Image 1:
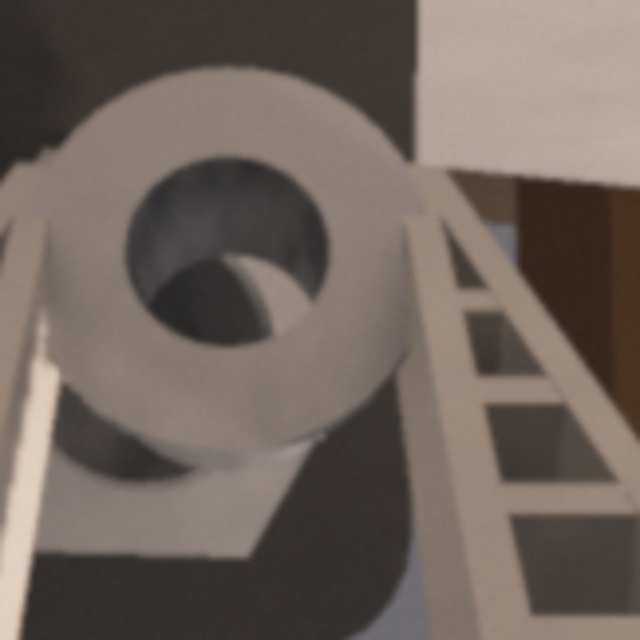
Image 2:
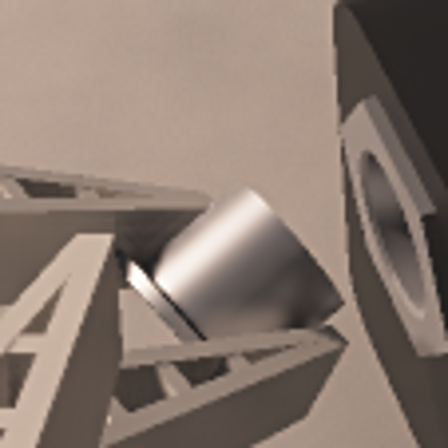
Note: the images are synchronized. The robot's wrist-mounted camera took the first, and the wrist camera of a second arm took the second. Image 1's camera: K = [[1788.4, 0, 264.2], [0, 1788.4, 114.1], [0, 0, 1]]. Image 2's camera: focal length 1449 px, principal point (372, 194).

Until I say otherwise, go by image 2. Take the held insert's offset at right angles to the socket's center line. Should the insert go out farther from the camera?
No
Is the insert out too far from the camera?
Yes
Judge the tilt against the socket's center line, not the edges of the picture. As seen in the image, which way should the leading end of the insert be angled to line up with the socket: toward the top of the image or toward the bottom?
bottom
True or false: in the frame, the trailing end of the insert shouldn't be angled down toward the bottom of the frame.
True
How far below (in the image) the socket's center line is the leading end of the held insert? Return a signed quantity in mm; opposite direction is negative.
-3.4
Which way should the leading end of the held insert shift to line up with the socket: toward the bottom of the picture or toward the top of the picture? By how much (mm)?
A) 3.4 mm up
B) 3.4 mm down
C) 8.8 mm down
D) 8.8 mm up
B
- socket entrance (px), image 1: (145, 351)
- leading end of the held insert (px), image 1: (229, 339)
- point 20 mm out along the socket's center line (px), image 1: (203, 331)
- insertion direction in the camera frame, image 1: [-0.31, 0.21, 0.93]
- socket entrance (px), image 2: (391, 234)
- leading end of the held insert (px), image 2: (291, 244)
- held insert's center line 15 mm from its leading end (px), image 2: (215, 310)
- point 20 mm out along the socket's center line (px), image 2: (266, 276)
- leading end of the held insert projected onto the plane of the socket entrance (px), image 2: (381, 214)
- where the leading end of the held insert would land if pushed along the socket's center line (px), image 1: (185, 353)
